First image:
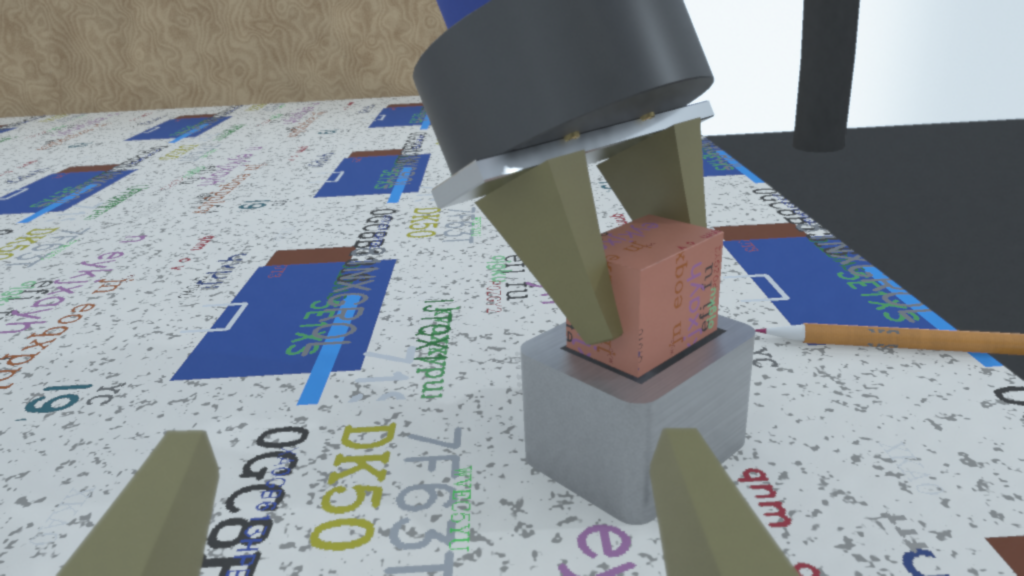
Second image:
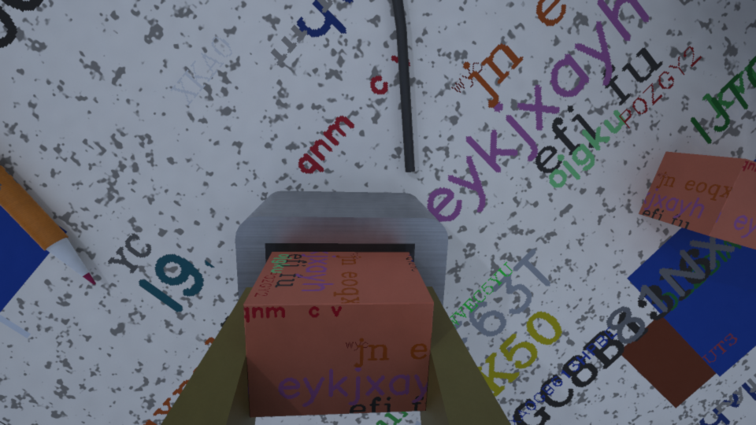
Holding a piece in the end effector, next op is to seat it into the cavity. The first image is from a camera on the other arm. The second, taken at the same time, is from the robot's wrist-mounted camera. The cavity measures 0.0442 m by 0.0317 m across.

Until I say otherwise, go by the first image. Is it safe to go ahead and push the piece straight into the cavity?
Yes. It's lined up and straight, so slide it straight in.
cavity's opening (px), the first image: (644, 339)
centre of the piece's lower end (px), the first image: (642, 338)
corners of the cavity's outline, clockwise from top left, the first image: (559, 348), (646, 303), (727, 330), (641, 384)
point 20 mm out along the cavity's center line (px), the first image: (646, 281)
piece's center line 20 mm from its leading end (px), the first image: (644, 280)
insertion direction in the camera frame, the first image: [0.05, 0.92, 0.40]
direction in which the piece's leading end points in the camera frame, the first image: [0.05, 0.92, 0.40]
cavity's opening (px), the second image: (340, 292)
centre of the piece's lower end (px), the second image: (341, 294)
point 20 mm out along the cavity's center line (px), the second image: (340, 327)
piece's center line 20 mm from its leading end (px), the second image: (340, 329)
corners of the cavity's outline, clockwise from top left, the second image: (264, 243), (415, 243), (409, 337), (268, 340)
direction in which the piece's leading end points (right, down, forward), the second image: [-0.09, -0.23, 0.97]
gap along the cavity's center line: 0.2 mm
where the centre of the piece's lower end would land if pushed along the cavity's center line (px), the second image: (341, 294)
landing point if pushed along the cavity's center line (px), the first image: (642, 339)
